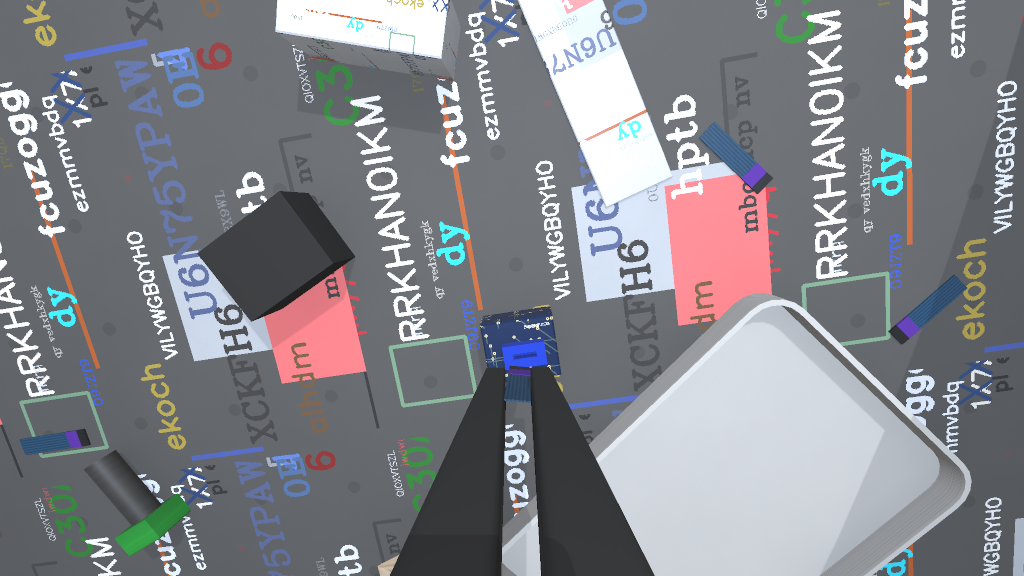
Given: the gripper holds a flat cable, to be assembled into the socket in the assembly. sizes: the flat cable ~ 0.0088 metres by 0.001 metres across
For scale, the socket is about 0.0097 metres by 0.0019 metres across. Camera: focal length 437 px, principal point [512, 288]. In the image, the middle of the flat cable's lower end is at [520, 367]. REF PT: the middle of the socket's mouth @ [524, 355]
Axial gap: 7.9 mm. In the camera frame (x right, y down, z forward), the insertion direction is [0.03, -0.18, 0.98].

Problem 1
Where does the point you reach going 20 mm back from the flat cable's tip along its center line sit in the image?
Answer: [518, 384]
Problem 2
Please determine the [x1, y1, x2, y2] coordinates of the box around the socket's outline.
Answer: [513, 352, 536, 359]
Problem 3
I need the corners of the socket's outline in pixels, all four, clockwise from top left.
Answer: [513, 355], [535, 352], [536, 356], [513, 359]
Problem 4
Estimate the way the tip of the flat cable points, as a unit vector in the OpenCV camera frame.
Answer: [0.05, -0.12, 0.99]
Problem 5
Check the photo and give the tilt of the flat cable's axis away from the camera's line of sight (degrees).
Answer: 17.3
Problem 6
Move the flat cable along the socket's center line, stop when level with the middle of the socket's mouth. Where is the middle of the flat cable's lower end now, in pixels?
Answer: [520, 361]
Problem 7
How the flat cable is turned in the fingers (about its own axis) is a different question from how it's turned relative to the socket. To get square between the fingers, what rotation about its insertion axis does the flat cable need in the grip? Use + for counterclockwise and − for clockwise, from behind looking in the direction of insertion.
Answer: 5.2°
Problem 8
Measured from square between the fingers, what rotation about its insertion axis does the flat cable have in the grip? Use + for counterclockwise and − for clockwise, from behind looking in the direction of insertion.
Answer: -5.2°
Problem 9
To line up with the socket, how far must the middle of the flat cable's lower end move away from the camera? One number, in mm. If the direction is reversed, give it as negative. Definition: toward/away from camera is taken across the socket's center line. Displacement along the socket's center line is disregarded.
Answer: -2.3
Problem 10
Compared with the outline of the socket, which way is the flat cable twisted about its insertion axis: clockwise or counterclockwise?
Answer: It's twisted clockwise.
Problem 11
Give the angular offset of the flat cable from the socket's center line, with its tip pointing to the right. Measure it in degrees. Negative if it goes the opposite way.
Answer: +0.8
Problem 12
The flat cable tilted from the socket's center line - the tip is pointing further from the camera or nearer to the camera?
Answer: Further
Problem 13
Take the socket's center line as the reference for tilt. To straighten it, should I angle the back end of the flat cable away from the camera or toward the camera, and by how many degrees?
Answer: Away from the camera, 3.5 degrees
